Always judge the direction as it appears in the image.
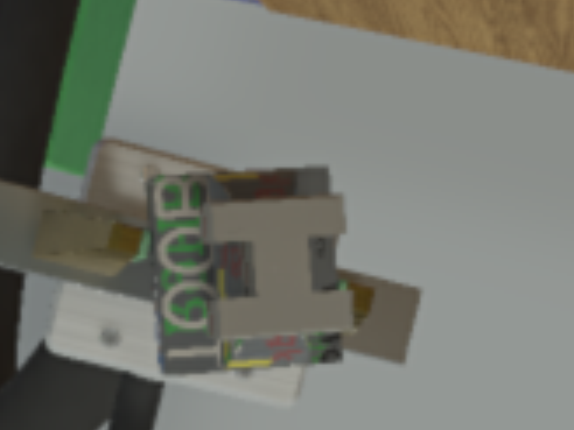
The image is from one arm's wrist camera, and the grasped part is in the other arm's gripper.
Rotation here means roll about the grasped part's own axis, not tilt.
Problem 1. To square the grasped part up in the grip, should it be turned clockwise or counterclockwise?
Clockwise
